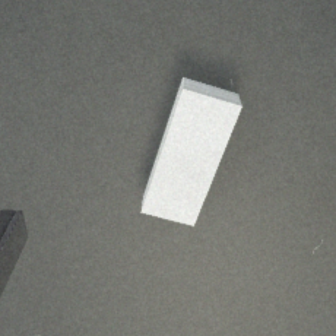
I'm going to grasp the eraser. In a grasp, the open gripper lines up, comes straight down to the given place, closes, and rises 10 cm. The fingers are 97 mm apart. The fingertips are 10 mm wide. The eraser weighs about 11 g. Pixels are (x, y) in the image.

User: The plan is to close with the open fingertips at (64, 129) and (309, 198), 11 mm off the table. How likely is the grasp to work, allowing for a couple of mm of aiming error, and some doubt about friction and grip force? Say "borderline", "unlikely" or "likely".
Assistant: borderline
